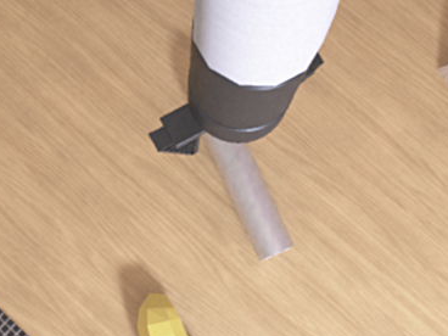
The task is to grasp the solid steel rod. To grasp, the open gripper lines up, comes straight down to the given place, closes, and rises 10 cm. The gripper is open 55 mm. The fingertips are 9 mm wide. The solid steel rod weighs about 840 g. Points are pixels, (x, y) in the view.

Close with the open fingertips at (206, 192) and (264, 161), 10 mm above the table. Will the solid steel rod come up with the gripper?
Yes
